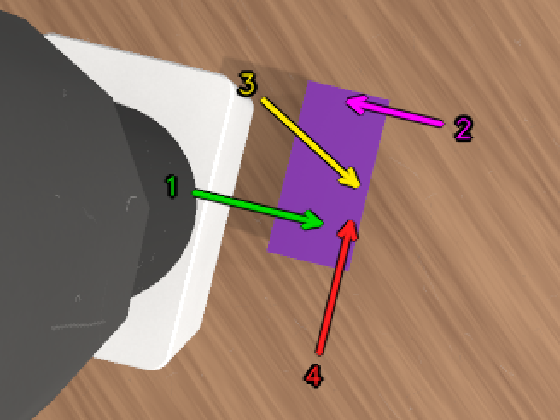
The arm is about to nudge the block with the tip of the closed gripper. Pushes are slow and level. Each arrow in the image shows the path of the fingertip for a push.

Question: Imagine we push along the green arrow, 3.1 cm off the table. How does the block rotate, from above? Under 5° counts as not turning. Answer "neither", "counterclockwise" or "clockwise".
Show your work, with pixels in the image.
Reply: The push goes from [195, 192] to [319, 223].
In the image, it goes mostly right.
The center of mass is at [329, 176].
The push's line passes below the center of mass.
Pushing right, below the center of mass, turns it counterclockwise.
Answer: counterclockwise
